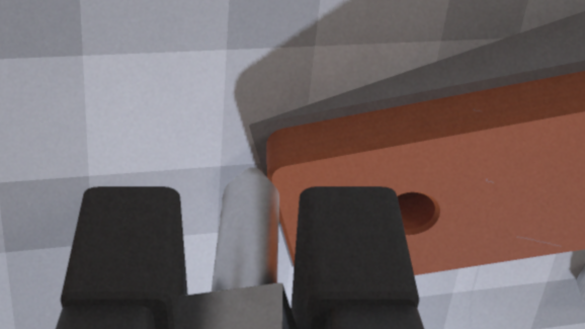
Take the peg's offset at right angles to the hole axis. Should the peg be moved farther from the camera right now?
Yes

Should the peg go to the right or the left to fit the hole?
It should go to the right.

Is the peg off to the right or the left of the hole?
It's off to the left.

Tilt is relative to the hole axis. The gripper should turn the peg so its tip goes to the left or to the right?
So the tip goes to the left.

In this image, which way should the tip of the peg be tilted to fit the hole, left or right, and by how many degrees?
Left, 2 degrees

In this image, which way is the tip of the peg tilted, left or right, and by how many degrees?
Right, 2 degrees
